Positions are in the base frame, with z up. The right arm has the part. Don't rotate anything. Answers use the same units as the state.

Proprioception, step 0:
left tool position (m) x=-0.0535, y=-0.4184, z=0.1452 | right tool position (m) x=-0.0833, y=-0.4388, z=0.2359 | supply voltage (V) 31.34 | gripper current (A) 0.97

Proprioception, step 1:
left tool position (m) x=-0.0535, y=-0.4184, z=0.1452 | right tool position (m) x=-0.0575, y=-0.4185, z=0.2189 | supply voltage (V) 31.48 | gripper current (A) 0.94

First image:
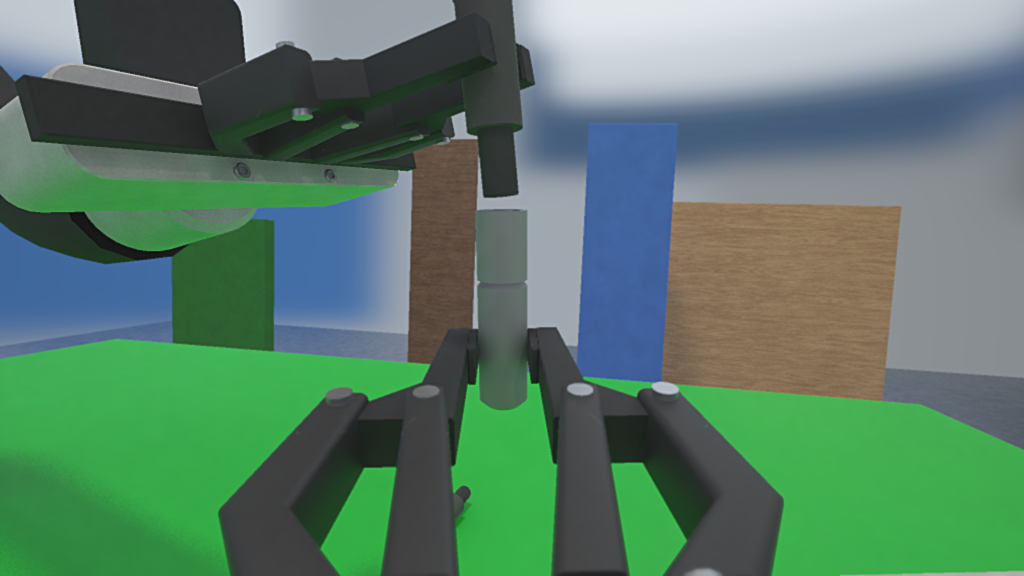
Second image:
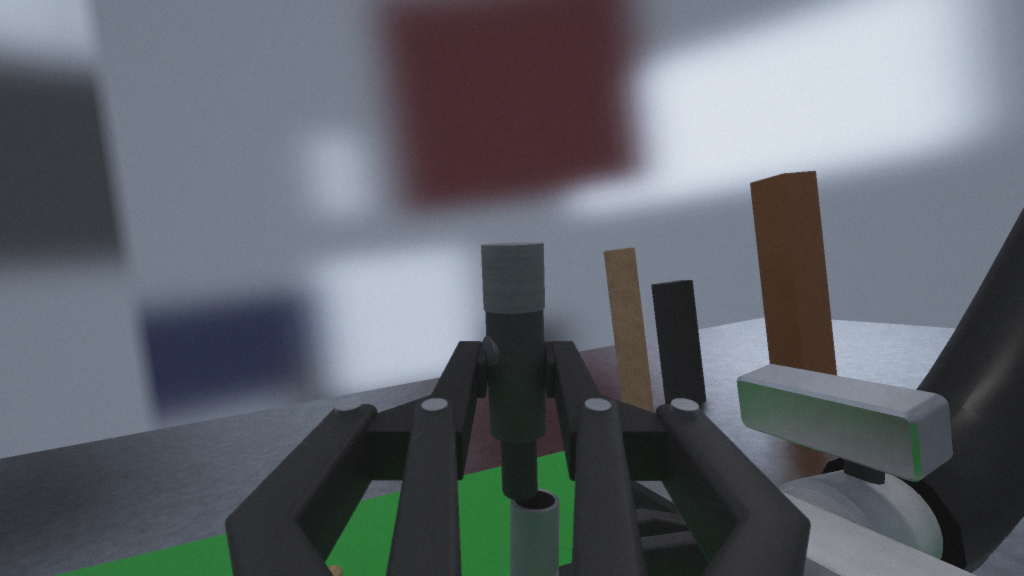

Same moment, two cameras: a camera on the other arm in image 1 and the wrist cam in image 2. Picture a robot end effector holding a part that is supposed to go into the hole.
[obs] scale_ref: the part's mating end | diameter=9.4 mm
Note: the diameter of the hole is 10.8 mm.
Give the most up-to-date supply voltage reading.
31.48 V
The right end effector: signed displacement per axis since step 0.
x=0.0258, y=0.0203, z=-0.0170
